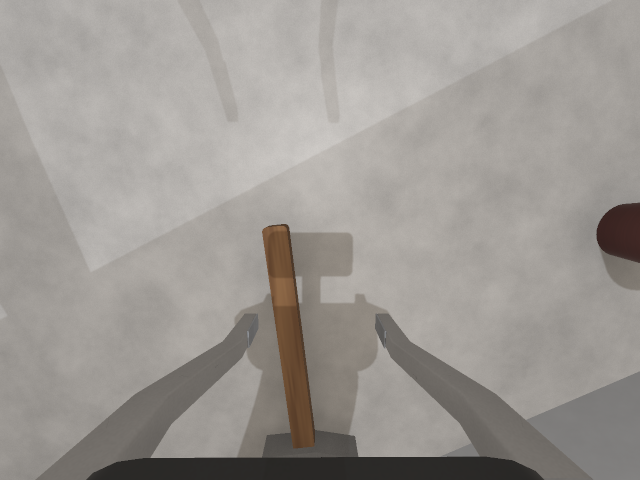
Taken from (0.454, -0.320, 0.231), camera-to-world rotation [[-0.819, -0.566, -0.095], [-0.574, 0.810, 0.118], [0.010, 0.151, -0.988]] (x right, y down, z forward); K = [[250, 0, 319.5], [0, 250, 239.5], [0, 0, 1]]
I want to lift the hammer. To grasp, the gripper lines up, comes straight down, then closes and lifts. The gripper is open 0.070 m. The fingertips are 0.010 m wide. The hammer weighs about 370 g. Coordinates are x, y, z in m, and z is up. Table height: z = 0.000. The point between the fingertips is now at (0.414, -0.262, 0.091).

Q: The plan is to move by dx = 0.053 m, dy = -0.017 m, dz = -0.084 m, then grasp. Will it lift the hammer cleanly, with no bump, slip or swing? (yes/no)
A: no
